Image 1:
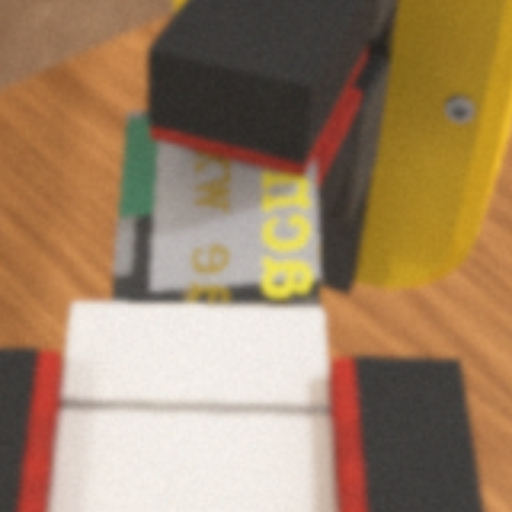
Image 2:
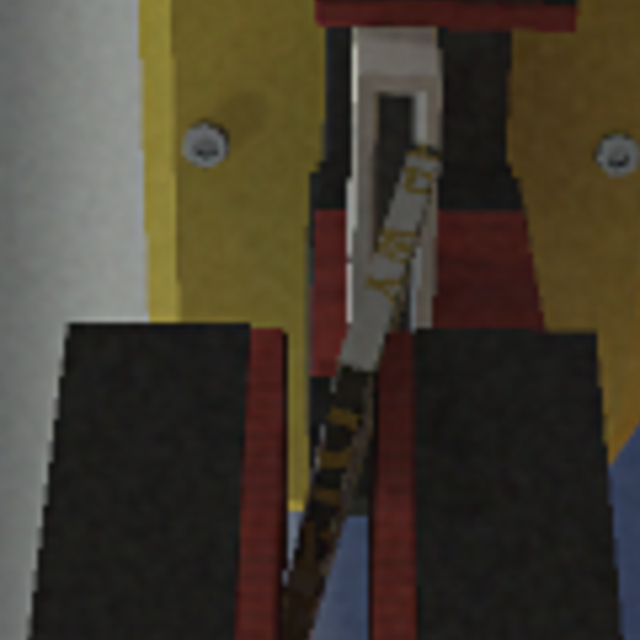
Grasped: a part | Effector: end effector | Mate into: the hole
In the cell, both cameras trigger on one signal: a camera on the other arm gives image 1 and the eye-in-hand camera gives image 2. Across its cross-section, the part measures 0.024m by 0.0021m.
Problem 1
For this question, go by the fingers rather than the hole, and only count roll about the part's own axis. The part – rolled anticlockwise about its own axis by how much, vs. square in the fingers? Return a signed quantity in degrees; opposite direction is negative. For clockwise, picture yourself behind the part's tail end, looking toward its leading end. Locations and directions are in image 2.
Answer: -11

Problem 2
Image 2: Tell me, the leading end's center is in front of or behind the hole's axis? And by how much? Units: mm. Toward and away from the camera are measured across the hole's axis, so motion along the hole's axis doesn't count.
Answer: Behind, 2.0 mm

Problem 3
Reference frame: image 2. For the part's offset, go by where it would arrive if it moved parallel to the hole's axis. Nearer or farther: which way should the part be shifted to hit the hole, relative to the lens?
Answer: Nearer

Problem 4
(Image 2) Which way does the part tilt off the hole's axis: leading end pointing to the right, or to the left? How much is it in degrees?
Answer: Right, 9°

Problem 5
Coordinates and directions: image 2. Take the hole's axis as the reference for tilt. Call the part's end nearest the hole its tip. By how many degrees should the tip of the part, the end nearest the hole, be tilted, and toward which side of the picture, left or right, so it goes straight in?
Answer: 9° to the left

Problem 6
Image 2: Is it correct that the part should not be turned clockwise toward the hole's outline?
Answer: Yes

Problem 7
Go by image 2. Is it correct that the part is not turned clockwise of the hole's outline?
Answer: No

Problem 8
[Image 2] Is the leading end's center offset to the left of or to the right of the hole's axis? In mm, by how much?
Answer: Left, 0.3 mm
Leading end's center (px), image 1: (215, 309)
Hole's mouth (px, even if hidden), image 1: (197, 323)
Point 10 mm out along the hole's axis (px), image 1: (198, 261)
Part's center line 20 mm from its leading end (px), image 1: (218, 176)
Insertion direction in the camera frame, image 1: [-0.01, 0.79, -0.61]
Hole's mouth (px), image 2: (394, 253)
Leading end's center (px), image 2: (391, 290)
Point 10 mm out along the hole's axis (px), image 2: (396, 316)
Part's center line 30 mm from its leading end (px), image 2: (321, 517)
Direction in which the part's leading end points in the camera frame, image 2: [0.18, -0.55, 0.82]
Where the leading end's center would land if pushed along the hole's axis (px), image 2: (391, 277)
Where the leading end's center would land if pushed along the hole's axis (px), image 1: (215, 322)
